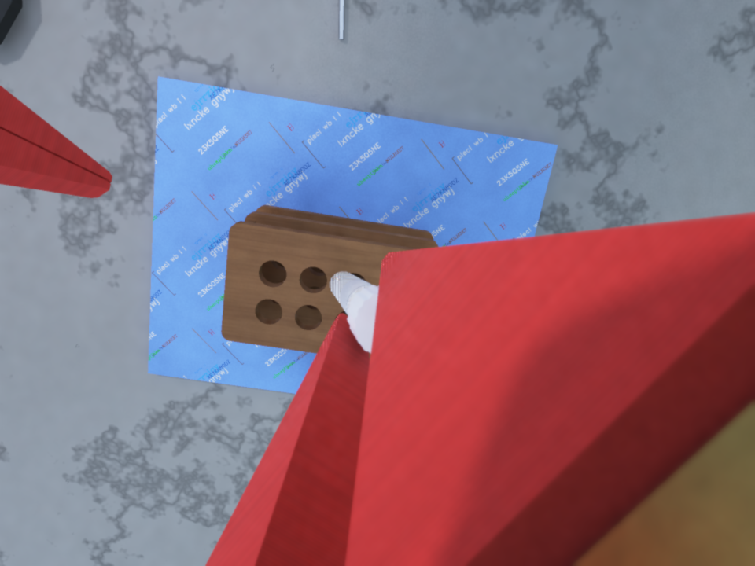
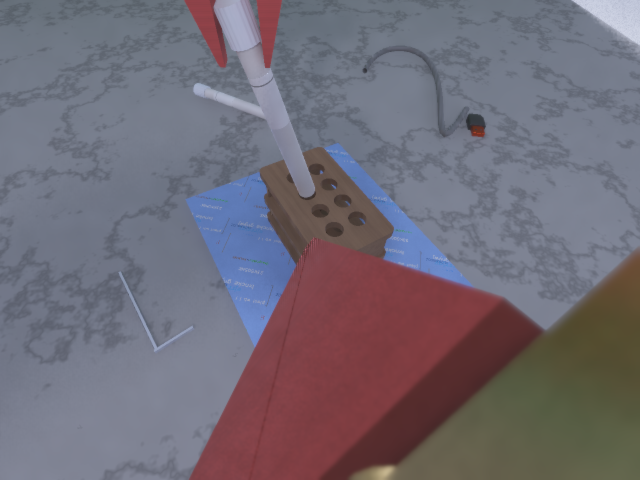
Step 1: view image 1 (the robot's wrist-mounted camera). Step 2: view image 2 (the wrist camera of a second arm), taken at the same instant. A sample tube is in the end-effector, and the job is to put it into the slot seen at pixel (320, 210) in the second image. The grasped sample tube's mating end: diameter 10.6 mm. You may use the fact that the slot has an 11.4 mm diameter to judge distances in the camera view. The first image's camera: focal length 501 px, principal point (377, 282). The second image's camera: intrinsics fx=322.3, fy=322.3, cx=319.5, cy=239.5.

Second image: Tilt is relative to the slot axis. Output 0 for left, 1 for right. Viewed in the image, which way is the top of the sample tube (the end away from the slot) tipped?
0
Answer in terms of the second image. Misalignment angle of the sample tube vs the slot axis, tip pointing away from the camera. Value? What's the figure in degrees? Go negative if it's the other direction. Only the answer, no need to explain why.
2
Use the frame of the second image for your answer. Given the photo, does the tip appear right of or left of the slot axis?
Left
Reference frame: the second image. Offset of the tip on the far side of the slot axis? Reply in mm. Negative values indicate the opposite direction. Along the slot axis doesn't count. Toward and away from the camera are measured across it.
10
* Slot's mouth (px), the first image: (313, 280)
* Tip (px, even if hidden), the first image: (342, 284)
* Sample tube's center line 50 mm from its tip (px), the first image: (356, 296)
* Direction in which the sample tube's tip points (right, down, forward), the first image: [-0.15, -0.07, 0.99]
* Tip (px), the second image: (307, 191)
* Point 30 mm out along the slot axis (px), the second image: (321, 175)
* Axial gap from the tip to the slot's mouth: 7 mm
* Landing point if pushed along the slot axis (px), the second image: (307, 199)
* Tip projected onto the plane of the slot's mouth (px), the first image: (343, 279)
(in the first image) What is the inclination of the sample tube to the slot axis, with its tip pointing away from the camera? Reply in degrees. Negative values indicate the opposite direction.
15
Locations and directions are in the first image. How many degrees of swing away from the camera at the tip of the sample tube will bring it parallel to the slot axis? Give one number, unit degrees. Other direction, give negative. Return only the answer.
-15
